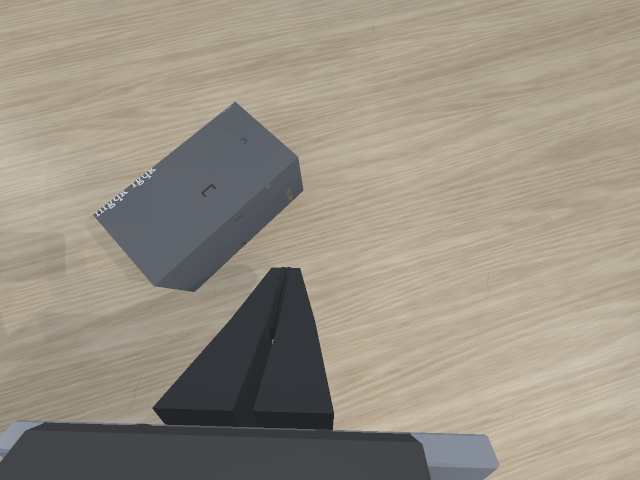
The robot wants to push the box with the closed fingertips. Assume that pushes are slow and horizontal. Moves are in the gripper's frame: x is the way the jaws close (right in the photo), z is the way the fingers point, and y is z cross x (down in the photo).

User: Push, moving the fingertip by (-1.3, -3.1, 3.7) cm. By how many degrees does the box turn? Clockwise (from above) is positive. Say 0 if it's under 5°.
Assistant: -19
